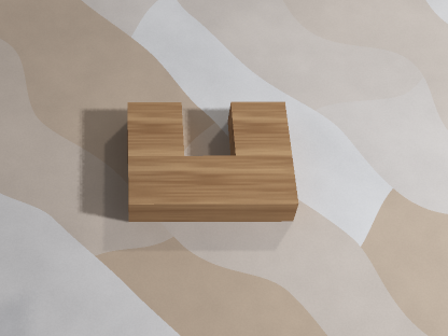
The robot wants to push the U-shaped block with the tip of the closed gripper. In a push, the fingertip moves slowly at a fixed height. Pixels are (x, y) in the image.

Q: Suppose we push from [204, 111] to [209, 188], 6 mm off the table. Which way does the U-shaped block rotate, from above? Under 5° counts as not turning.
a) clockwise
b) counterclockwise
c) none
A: c
